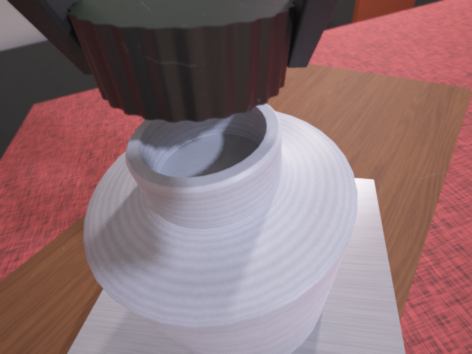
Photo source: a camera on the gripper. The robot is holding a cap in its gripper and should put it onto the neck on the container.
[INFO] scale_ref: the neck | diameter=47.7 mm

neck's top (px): (202, 130)
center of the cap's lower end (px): (195, 74)
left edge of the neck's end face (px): (127, 149)
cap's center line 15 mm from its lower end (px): (188, 17)
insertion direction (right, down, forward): [0.13, 0.68, 0.72]
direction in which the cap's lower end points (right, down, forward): [0.00, 0.72, 0.70]
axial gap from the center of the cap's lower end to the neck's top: 11.6 mm
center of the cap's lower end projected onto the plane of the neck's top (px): (203, 108)
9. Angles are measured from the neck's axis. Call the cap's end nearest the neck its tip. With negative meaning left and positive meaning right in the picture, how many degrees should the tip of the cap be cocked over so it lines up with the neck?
7.8°
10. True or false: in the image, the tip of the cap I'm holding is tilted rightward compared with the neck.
False
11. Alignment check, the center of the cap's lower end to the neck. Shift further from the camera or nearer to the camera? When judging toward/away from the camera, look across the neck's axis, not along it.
nearer
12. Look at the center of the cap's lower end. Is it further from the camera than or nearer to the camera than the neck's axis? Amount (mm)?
further, 12.3 mm
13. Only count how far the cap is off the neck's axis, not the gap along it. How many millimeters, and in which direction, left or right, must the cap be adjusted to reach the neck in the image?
2.4 mm, left
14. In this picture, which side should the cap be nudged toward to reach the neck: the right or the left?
It should be nudged toward the left.
